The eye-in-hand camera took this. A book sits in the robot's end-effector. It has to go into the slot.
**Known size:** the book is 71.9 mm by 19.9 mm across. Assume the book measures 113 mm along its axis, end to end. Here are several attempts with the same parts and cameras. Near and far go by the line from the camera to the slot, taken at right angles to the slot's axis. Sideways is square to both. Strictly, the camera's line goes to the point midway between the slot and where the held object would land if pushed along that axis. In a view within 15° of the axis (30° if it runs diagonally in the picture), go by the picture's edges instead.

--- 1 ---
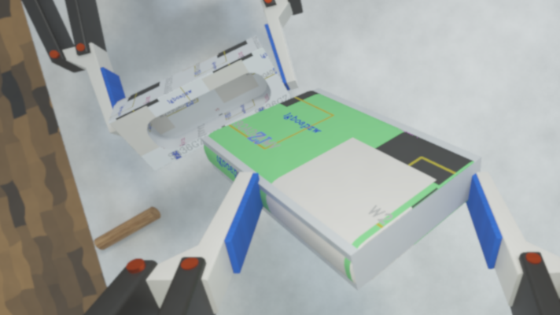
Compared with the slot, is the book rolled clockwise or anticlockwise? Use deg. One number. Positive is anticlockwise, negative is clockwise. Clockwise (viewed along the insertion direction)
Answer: -14

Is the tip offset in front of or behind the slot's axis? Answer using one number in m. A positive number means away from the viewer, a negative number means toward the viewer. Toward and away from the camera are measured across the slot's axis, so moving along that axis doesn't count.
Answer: -0.0019

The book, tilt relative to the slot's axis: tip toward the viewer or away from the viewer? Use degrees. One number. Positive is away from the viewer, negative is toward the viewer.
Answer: 1
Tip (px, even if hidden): [268, 125]
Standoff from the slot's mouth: 0.0368 m

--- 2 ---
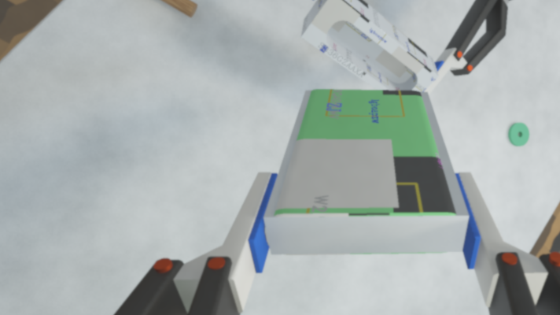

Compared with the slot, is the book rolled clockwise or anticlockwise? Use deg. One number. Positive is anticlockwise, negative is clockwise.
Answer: 38

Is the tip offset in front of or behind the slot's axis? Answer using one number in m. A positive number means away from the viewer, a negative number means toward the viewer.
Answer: -0.0013

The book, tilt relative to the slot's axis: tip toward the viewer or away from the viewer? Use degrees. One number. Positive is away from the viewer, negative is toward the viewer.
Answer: 10
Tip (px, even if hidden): [366, 105]
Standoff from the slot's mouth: 0.0561 m

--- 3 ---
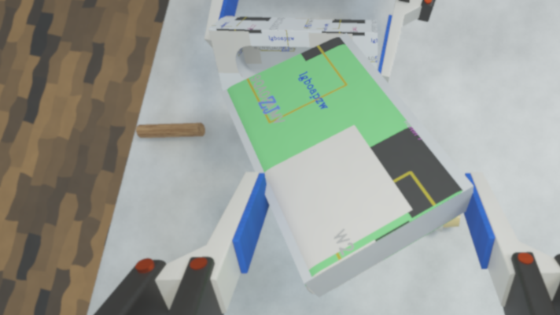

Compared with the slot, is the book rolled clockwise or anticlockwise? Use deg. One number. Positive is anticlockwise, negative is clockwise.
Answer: 16

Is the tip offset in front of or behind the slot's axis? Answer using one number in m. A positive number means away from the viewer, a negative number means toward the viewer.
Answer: -0.0028

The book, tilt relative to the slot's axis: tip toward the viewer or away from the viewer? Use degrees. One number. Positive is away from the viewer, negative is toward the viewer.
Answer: -2
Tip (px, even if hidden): [290, 75]
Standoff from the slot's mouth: 0.0263 m

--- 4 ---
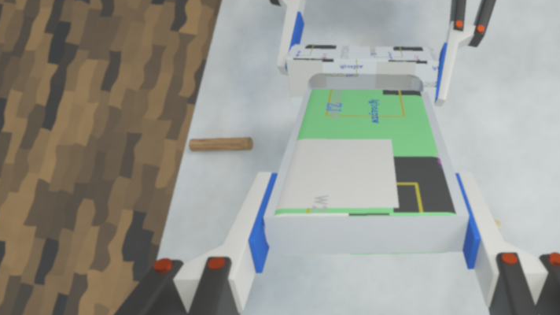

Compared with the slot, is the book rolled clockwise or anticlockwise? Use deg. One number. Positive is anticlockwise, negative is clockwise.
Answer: 0

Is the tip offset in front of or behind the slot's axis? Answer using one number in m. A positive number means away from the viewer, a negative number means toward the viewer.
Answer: 0.0000

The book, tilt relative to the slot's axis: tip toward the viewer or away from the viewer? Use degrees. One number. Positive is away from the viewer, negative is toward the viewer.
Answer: 0
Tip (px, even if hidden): [366, 105]
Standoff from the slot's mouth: 0.0228 m

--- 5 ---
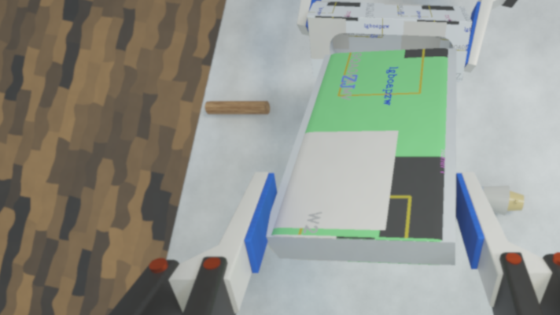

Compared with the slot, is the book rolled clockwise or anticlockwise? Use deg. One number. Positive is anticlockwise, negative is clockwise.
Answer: 9

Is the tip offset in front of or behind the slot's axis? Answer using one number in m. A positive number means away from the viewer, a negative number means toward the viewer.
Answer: -0.0025

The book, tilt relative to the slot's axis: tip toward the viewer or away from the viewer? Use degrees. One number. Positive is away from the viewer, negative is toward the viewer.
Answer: -13
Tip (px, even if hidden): [390, 65]
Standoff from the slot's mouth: 0.0241 m

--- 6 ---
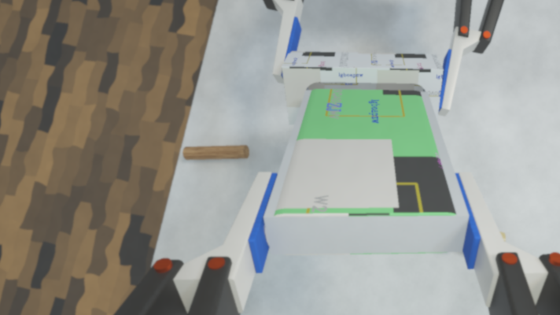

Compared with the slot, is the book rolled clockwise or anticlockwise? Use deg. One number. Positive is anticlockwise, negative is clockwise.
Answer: 0

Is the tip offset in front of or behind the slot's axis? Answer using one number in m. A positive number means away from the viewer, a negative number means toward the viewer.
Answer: 0.0000

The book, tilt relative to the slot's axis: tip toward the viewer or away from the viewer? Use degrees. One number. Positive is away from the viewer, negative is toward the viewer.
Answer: 0
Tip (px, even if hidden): [366, 105]
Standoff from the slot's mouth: 0.0075 m

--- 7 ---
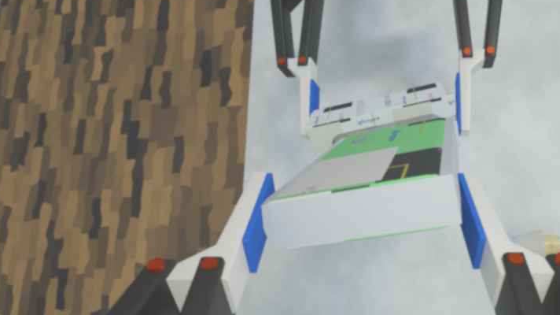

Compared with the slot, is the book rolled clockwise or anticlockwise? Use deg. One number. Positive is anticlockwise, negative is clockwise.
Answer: 1

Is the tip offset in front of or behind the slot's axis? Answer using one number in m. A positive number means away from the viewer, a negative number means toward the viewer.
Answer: -0.0020

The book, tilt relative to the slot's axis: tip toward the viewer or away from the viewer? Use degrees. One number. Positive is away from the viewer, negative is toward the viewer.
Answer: 13
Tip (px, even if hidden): [397, 142]
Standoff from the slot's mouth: 0.0097 m

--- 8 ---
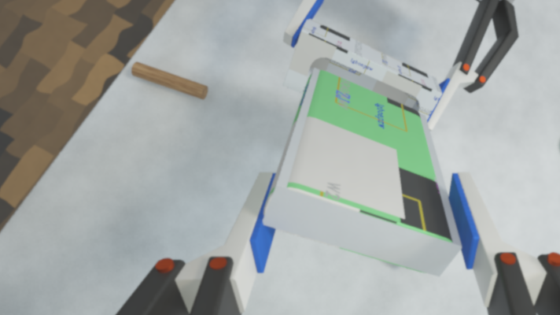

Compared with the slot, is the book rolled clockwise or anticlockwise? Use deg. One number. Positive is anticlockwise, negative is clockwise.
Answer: 0

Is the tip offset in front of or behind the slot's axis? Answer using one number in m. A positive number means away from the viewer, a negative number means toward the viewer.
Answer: -0.0001

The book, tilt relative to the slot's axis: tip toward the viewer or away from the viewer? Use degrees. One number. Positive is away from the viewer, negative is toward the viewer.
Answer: 0
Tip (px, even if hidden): [365, 105]
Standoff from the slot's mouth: 0.0192 m
